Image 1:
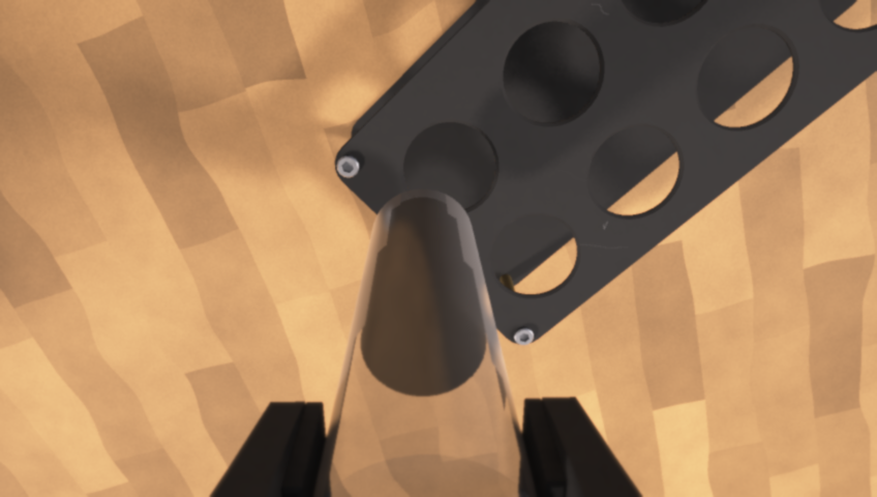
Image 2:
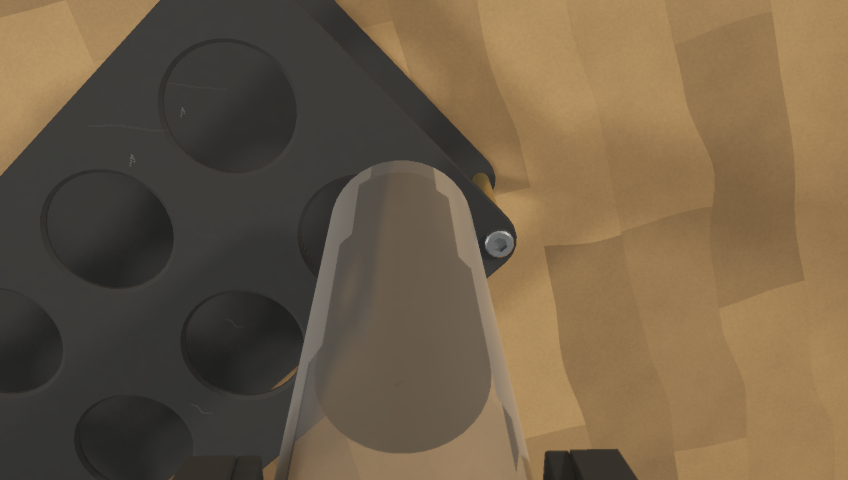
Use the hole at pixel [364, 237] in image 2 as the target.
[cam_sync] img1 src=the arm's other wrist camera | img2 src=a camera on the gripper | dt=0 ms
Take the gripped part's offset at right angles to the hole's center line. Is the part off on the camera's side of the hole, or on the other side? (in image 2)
the camera's side

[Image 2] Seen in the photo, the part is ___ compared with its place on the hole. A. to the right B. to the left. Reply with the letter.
A

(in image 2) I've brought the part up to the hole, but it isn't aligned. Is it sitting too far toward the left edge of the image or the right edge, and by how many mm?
The right edge, 8.1 mm
